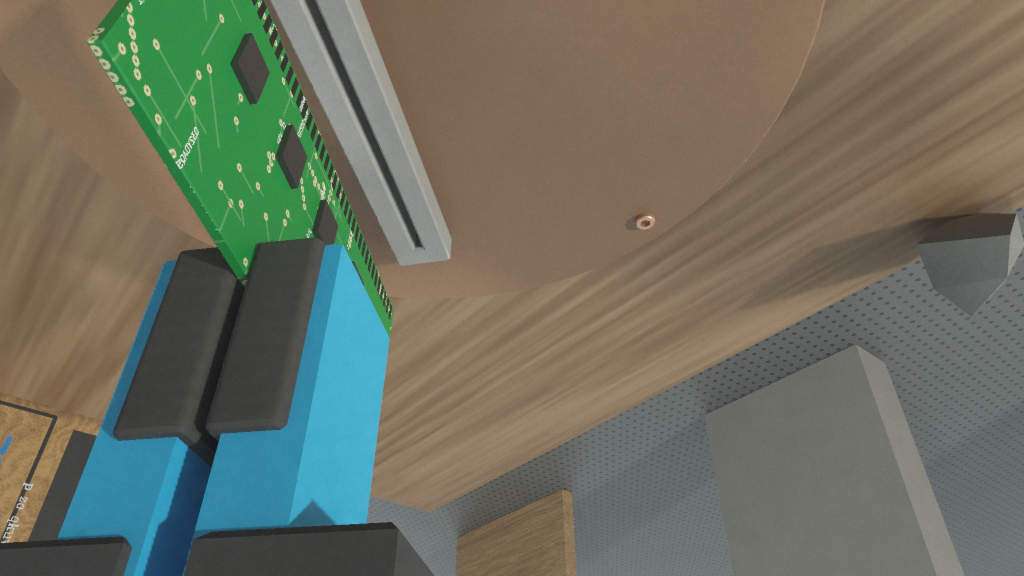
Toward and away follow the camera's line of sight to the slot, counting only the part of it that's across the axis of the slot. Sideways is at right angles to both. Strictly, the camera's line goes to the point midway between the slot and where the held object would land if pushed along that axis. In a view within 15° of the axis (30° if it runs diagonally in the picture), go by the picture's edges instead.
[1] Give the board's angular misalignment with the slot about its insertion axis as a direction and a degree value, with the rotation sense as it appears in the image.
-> clockwise 3 deg

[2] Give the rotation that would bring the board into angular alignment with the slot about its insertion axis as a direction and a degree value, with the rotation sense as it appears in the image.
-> anticlockwise 3 deg

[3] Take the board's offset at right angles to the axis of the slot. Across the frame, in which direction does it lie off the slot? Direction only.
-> left

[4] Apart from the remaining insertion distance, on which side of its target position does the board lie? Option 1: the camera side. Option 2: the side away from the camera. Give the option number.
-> 1

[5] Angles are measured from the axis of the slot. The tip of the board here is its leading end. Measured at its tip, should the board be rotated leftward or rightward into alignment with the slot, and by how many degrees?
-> Leftward, 2°

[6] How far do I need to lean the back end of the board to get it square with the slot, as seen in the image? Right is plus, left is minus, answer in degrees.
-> 2°

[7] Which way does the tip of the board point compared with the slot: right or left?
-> Right

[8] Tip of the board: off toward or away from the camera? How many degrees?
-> Away, 3°

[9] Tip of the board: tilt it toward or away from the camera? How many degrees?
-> Toward, 3°
